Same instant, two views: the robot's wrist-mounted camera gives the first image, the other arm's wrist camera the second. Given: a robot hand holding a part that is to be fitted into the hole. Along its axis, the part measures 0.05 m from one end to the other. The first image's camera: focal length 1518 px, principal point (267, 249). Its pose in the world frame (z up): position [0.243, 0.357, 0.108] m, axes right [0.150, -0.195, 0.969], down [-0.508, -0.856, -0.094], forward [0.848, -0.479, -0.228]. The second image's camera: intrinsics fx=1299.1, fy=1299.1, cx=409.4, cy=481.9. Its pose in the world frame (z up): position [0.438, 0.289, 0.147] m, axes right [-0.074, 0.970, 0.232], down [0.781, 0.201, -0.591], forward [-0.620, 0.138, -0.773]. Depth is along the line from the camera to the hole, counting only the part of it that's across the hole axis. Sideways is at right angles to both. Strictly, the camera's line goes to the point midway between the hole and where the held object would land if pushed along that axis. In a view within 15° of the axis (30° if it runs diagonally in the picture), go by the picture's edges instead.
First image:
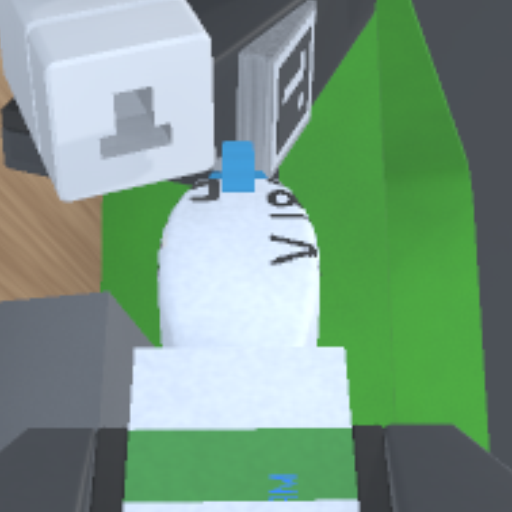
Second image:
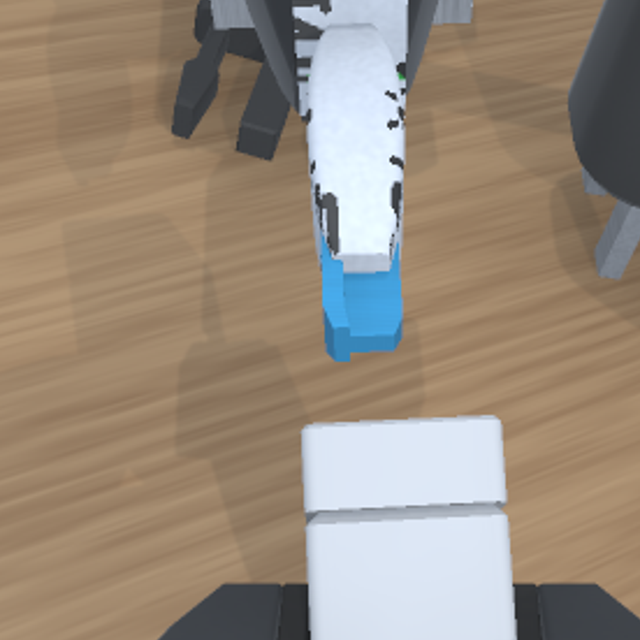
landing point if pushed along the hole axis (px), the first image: (216, 126)
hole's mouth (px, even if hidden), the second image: (397, 437)
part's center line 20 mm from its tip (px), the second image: (355, 150)
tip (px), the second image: (364, 344)
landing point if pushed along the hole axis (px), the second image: (368, 419)
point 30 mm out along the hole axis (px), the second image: (377, 100)

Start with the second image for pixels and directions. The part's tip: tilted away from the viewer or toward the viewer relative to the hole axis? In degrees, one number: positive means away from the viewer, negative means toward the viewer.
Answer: -20

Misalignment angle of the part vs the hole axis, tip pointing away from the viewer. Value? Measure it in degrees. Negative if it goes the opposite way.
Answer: -20
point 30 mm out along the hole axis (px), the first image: (244, 323)
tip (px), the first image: (238, 161)

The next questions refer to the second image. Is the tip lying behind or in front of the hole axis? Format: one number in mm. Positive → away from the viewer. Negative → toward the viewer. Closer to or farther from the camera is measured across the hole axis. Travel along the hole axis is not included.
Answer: -8.1
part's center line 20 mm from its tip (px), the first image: (239, 300)
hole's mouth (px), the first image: (134, 121)

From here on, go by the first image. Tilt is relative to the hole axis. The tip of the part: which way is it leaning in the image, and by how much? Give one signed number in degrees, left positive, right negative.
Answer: -18°

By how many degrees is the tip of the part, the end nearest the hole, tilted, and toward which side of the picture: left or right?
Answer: 18° to the right
